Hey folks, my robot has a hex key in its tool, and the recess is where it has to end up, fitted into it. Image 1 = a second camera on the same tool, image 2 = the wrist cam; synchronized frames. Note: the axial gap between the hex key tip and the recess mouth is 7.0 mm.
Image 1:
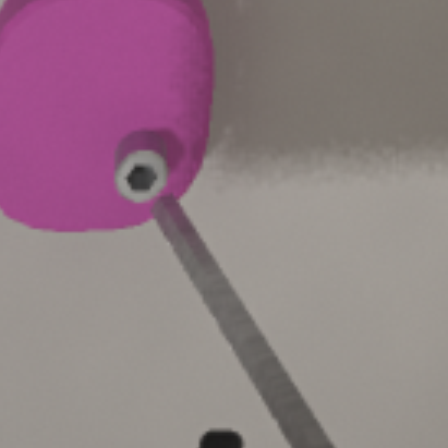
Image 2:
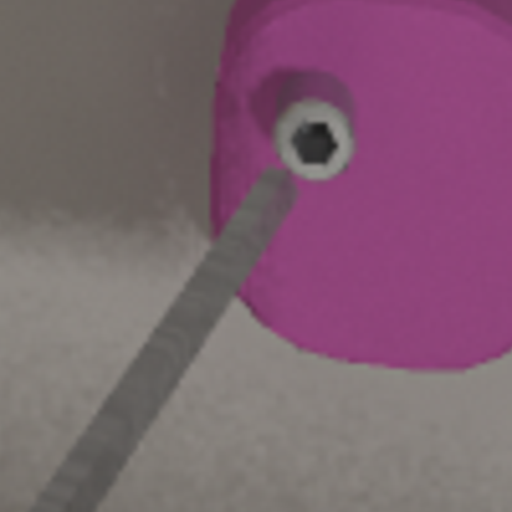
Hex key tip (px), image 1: (163, 206)
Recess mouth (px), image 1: (141, 177)
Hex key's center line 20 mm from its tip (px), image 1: (221, 299)
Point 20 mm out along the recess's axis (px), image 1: (147, 271)
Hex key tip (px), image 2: (279, 186)
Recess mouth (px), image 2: (314, 143)
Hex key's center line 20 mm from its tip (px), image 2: (189, 321)
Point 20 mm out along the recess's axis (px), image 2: (303, 281)
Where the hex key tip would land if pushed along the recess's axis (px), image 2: (284, 141)
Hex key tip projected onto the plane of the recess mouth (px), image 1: (161, 176)
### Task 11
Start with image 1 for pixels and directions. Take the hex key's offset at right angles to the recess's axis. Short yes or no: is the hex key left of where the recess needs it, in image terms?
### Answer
No
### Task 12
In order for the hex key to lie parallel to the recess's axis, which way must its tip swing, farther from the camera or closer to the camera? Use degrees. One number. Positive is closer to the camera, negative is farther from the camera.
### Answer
-3
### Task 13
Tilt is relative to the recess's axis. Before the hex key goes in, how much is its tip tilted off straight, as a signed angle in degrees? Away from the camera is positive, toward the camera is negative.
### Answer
-3°
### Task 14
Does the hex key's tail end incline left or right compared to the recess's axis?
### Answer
Right
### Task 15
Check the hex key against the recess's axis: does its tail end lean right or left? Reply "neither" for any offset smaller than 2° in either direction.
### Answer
Right
